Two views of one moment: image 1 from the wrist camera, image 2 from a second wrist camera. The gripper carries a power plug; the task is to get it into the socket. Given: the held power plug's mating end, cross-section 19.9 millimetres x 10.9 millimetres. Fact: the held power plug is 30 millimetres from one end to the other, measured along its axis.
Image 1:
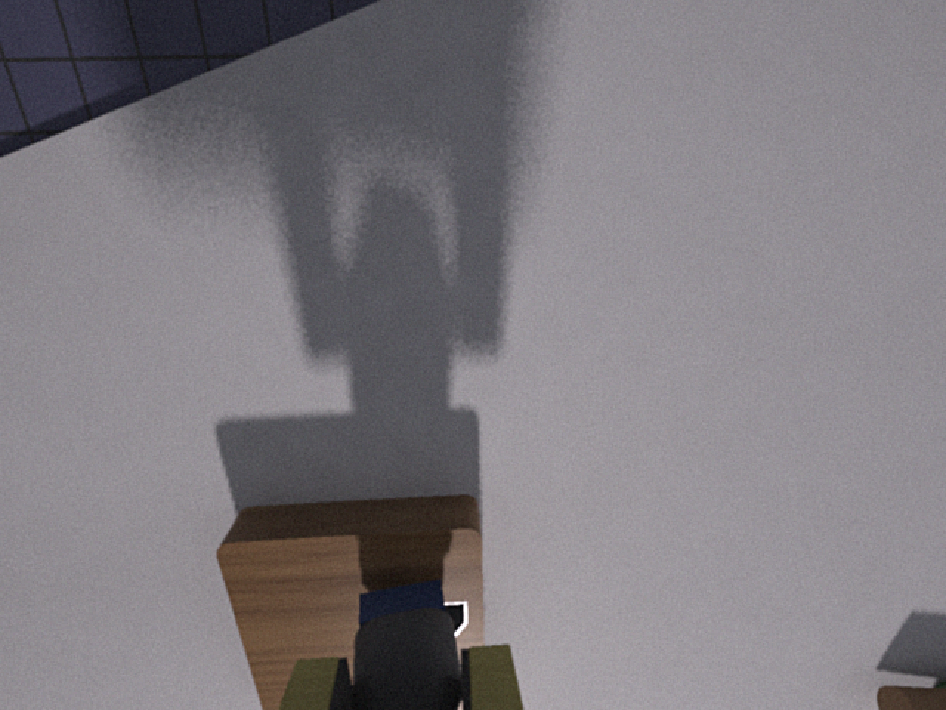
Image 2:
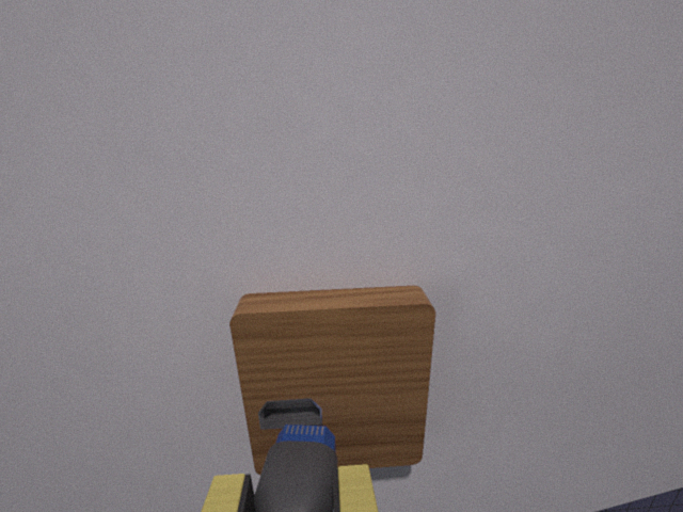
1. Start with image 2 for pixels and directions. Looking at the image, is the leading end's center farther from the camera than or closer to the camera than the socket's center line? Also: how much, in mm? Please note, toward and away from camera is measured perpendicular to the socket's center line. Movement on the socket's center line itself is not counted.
9 mm farther
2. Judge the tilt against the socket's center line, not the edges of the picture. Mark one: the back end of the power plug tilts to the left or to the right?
left
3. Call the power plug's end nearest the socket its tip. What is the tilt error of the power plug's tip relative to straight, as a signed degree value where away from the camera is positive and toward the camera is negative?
+2.7°
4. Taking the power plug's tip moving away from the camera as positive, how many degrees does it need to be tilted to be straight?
-2.7°
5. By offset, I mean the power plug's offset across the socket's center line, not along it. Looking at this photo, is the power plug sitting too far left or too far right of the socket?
It's sitting too far right.
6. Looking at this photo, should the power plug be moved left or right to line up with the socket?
It should be moved left.
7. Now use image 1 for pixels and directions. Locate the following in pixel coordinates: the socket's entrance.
(425, 621)
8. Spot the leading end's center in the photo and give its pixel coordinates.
(402, 600)
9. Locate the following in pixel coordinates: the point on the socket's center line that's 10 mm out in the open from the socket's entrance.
(424, 659)
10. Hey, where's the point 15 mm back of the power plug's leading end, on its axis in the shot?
(406, 660)
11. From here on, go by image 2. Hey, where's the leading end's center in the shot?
(306, 437)
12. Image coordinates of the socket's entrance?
(290, 413)
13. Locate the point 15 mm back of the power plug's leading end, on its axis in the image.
(298, 477)
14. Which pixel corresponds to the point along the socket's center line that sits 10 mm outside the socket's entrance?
(287, 439)
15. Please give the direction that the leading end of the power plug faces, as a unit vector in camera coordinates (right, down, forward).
[0.07, -0.31, 0.95]
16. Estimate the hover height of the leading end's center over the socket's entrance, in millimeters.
1
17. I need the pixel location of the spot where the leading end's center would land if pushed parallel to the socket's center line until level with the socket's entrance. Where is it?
(307, 433)
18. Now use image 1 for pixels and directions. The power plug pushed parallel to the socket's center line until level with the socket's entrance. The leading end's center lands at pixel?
(403, 595)
